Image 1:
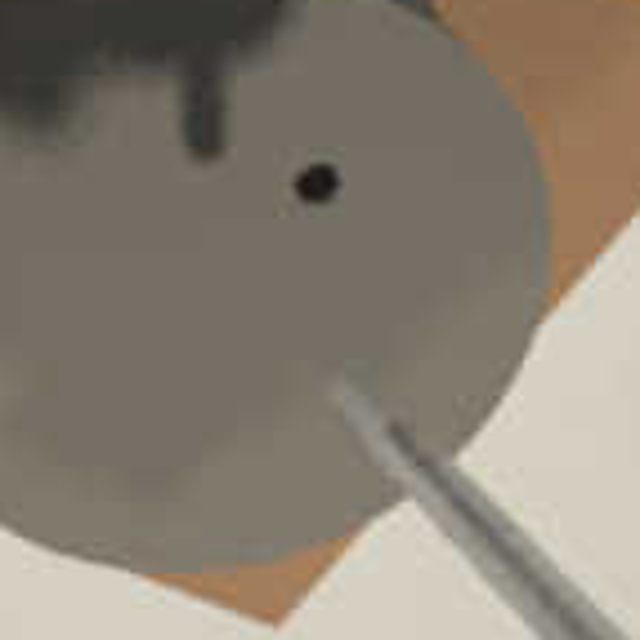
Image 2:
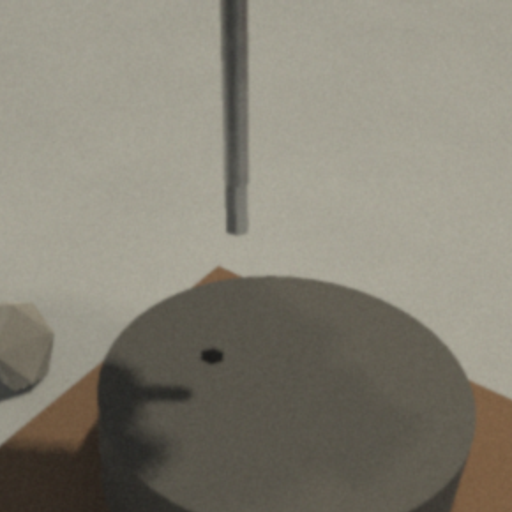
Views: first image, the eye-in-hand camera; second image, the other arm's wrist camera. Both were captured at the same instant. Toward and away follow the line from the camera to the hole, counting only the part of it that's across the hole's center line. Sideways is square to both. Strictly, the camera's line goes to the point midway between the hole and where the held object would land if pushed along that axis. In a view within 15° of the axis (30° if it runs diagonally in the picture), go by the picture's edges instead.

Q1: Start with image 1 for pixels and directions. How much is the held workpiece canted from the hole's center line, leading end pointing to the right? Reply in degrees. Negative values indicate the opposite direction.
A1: -11
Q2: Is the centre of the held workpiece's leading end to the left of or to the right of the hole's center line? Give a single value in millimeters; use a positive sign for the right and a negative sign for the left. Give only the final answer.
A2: -7.2
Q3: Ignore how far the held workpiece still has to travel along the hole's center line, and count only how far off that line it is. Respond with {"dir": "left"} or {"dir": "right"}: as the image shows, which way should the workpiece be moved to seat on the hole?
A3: {"dir": "right"}
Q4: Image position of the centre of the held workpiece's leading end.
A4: [349, 392]
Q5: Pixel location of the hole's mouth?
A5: [317, 184]
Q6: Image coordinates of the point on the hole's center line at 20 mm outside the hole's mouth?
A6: [364, 266]
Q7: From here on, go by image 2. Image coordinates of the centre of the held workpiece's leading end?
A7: [237, 231]
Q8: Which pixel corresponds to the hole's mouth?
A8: [211, 355]
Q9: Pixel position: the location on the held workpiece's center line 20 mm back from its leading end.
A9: [235, 129]
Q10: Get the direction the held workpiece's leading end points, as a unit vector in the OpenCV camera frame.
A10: [0.03, 0.77, 0.63]
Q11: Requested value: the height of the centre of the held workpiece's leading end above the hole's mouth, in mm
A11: 37.4
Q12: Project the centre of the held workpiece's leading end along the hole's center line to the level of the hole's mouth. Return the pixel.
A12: [227, 374]
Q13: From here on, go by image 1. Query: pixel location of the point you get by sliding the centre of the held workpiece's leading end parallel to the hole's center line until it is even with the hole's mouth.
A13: [264, 217]
